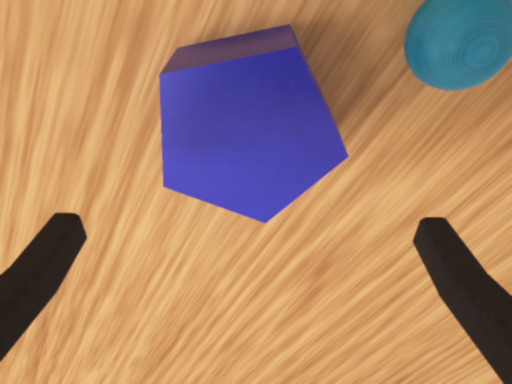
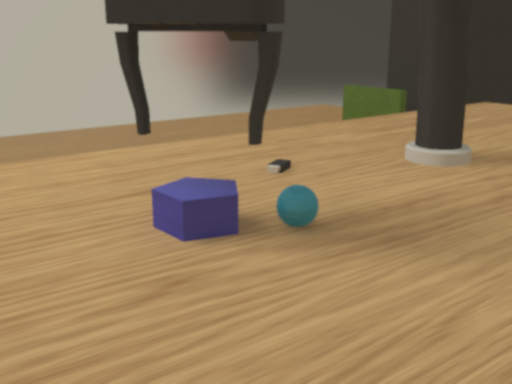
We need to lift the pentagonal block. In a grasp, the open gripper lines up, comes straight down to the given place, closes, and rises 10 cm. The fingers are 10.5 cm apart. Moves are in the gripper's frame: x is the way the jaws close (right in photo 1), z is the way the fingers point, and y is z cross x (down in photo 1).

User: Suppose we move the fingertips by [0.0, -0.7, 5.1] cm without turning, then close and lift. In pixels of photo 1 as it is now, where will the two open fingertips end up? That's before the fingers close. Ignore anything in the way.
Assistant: [126, 134] and [378, 137]

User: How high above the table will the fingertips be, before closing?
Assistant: 3.3 cm

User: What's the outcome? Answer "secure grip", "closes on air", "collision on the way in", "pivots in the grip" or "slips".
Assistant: secure grip
